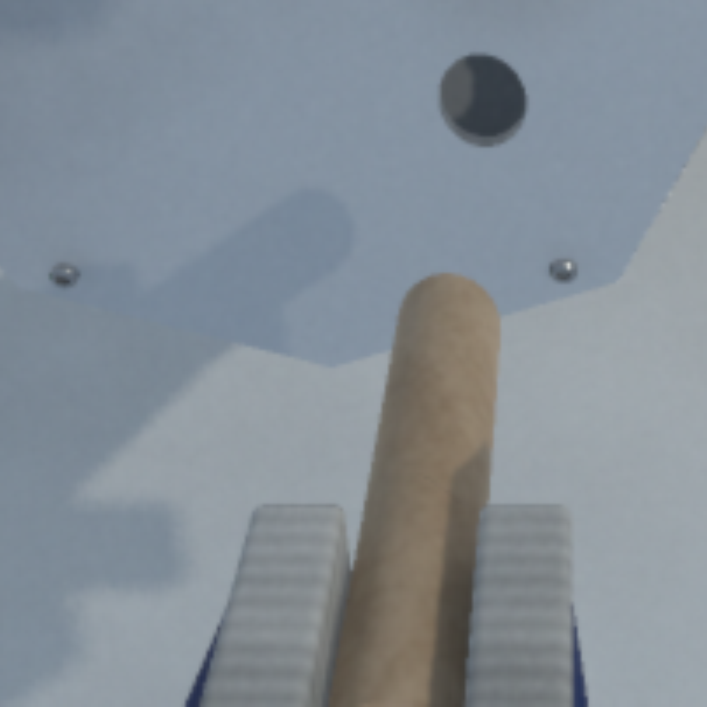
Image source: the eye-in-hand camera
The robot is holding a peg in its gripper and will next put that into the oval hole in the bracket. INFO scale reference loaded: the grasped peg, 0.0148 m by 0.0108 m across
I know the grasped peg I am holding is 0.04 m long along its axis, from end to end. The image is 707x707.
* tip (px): (449, 327)
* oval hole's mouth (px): (482, 101)
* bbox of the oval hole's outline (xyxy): [438, 54, 526, 146]
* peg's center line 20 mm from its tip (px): (427, 504)
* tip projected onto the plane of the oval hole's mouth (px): (477, 108)
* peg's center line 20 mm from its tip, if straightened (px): (425, 516)

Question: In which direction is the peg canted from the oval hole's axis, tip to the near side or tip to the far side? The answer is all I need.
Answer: far side

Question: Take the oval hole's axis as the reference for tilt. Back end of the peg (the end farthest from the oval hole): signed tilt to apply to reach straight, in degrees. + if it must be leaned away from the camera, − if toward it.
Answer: 4.5°

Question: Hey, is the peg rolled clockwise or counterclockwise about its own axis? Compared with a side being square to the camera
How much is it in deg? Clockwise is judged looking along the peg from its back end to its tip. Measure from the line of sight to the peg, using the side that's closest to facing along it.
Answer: 7.7 degrees counterclockwise

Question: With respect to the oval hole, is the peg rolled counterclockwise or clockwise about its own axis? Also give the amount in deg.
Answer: 1.6 degrees clockwise
